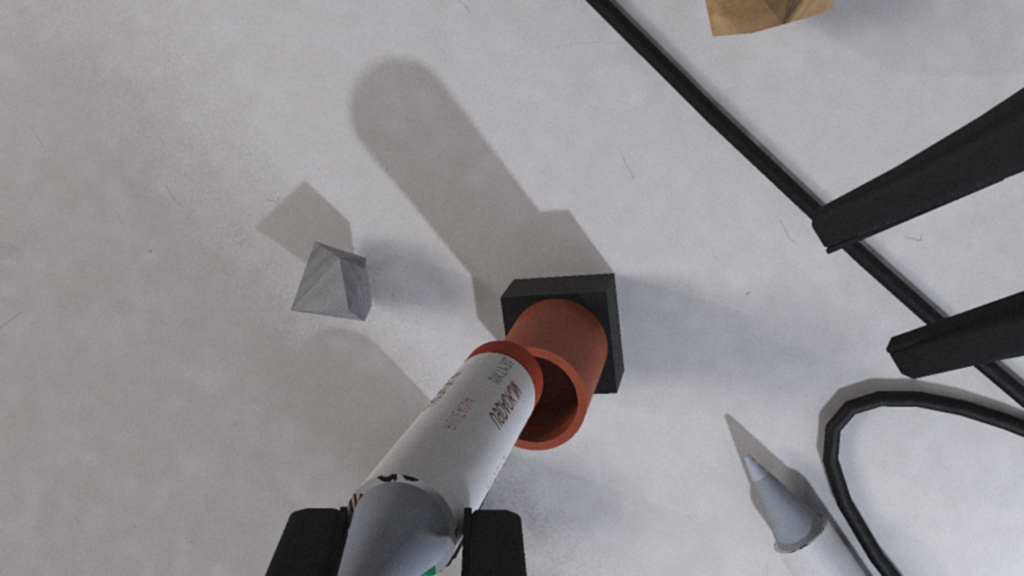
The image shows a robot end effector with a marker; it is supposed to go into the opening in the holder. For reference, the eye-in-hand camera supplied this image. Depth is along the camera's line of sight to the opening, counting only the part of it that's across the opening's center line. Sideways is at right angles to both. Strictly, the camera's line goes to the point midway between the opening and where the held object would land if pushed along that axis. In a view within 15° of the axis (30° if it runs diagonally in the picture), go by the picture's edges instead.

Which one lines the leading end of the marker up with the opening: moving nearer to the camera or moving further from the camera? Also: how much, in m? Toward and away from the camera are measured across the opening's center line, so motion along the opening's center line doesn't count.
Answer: 0.015 m further
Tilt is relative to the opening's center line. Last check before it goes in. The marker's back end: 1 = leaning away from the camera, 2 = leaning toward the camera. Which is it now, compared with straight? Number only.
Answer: 2
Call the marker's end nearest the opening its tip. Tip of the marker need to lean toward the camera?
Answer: Yes
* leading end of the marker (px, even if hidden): (503, 378)
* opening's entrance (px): (531, 399)
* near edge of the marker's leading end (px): (519, 348)
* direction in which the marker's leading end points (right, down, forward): [0.21, -0.23, 0.95]
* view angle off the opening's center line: 25°
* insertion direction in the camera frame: [0.21, -0.29, 0.93]
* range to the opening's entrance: 23.9 cm
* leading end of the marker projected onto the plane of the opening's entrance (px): (532, 329)
